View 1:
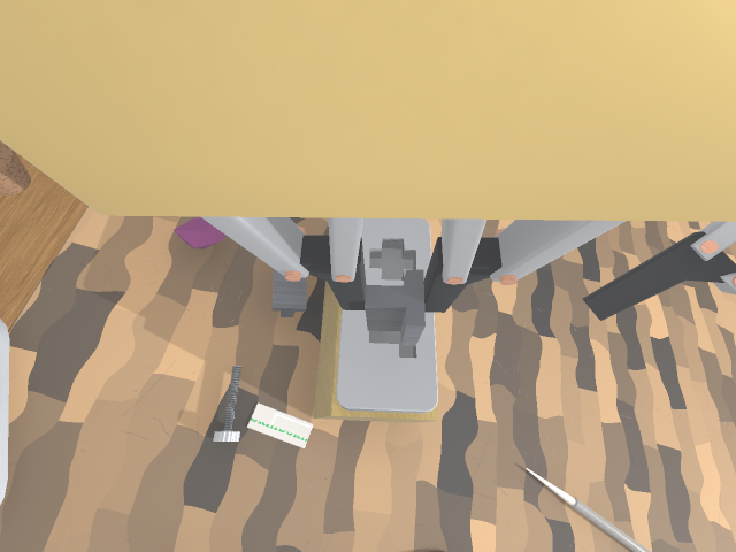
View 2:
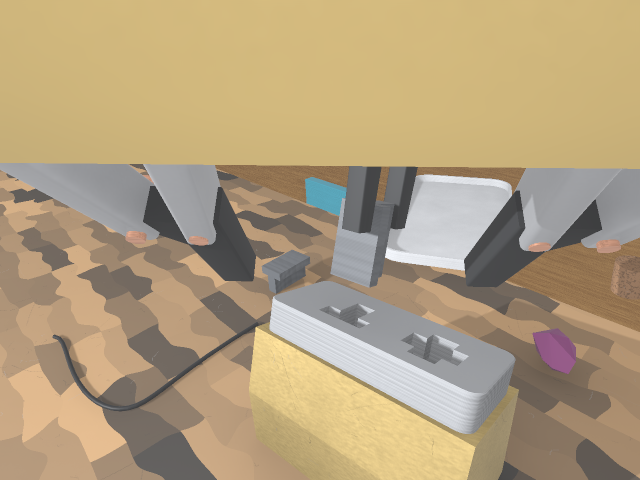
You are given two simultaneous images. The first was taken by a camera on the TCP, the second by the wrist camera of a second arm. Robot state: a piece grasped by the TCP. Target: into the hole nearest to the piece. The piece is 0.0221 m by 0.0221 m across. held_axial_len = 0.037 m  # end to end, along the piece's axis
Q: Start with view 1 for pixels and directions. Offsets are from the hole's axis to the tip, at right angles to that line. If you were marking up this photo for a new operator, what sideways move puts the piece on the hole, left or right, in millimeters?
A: Right, 2.1 mm
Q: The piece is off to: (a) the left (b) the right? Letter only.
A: a
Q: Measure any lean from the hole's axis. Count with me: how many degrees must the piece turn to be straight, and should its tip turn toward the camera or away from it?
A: 2 degrees, toward the camera.
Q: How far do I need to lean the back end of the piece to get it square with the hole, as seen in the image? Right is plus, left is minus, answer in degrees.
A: 2°
